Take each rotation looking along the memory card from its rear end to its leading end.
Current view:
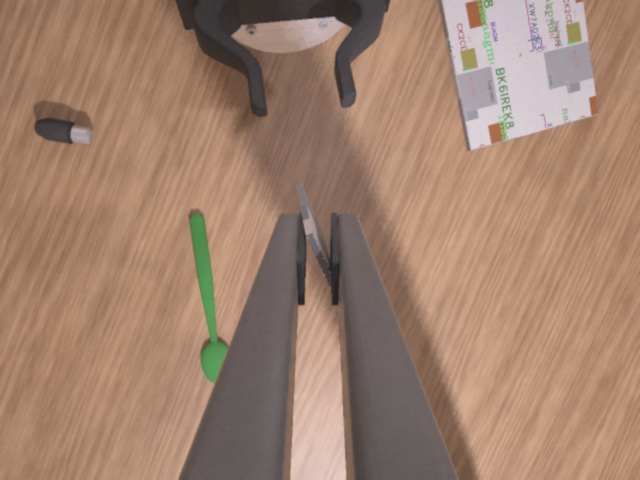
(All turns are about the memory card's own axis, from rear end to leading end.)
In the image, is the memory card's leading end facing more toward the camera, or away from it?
away

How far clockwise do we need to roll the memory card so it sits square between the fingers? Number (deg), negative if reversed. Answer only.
19
